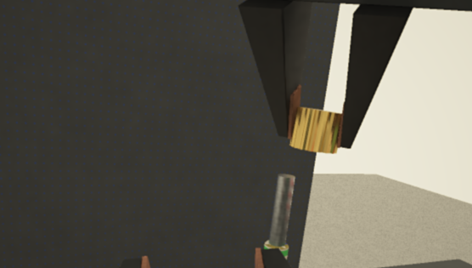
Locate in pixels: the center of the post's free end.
[286, 175]
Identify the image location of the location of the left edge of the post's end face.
[277, 174]
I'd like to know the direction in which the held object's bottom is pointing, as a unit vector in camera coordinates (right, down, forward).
[-0.14, 0.96, 0.26]
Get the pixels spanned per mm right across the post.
2.8
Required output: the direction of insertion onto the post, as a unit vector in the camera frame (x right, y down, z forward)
[-0.09, 0.96, 0.27]
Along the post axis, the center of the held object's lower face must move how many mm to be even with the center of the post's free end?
6.8 mm
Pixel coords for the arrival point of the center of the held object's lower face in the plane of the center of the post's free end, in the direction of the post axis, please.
[310, 165]
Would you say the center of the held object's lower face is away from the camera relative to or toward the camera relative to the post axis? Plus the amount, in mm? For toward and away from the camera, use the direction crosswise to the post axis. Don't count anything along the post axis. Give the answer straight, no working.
Away, 30.9 mm
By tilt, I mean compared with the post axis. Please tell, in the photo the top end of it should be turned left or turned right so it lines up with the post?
left
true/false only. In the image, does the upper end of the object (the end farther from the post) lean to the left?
false
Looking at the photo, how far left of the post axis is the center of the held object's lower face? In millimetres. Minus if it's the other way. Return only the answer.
-8.6
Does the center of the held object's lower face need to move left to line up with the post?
Yes
